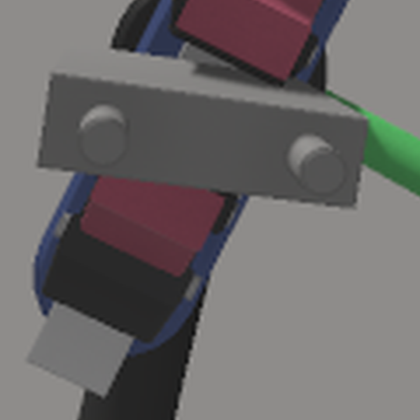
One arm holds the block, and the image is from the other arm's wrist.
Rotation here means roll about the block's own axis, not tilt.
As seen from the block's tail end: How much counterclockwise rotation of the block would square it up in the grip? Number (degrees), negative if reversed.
+17
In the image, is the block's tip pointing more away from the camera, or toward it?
Toward
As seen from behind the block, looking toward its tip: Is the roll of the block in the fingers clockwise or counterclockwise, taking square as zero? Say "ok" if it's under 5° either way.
Clockwise
